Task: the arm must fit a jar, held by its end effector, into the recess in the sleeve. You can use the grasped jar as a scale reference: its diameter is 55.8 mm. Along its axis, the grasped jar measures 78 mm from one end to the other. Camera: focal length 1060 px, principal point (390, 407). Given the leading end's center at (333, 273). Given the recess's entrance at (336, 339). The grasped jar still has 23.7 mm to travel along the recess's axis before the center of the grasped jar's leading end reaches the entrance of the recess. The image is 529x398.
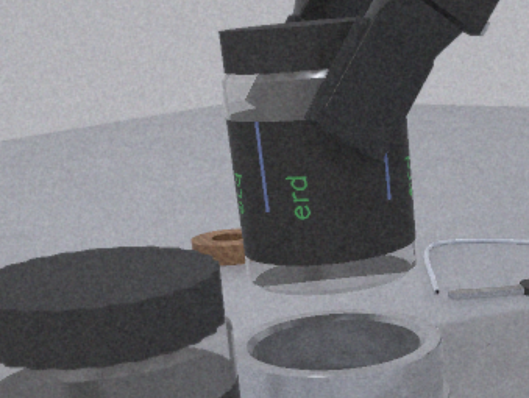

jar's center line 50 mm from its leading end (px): (316, 116)
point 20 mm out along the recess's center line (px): (332, 282)
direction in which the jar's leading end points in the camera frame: [0.08, 0.93, 0.37]
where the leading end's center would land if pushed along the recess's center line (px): (338, 341)
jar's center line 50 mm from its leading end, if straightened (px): (322, 116)
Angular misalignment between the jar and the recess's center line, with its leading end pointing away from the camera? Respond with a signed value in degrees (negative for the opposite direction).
0
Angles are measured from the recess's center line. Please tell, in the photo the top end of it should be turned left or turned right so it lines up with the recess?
right
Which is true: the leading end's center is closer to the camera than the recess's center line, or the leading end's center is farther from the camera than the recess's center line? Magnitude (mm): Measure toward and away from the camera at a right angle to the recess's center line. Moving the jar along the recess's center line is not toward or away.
closer, 2.2 mm
